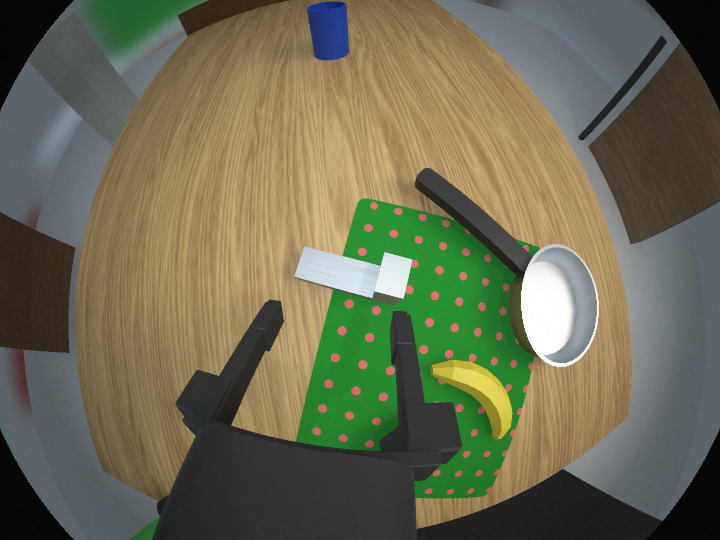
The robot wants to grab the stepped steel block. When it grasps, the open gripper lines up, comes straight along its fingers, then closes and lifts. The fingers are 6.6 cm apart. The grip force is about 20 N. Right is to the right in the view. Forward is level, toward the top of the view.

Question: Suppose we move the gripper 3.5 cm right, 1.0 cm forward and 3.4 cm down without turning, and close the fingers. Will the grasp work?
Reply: No.
